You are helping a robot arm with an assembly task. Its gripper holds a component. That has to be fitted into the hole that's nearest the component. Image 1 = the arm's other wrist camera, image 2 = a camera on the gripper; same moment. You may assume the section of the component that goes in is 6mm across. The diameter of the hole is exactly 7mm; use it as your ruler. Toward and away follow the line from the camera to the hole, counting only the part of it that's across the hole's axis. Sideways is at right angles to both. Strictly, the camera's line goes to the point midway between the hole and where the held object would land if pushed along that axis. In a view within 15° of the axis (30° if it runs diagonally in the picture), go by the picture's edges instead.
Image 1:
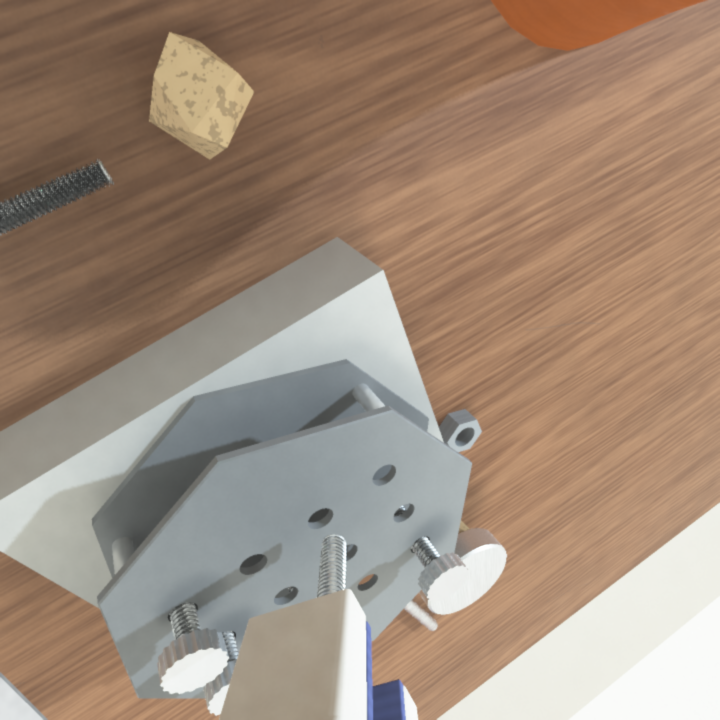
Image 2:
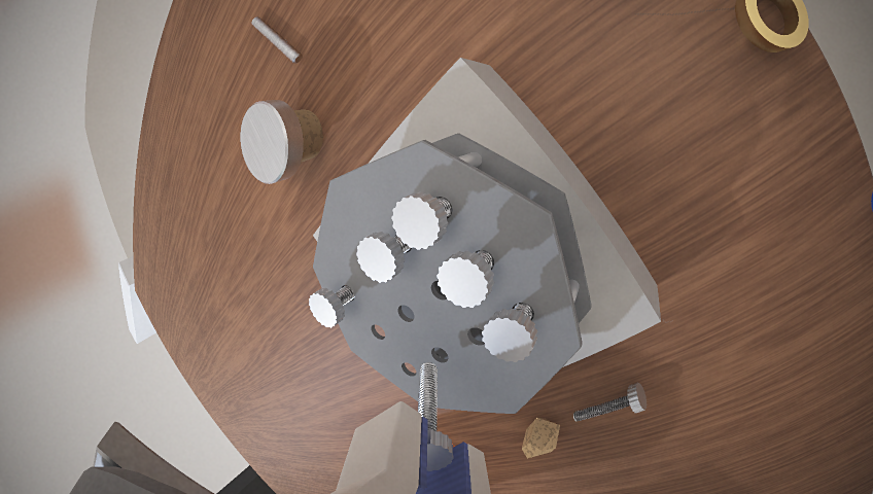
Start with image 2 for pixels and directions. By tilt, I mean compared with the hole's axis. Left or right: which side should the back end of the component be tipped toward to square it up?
Left

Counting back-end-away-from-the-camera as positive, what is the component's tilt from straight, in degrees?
-15 degrees

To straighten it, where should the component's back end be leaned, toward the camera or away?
It should be leaned away from the camera.

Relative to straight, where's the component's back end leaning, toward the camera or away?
It's leaning toward the camera.
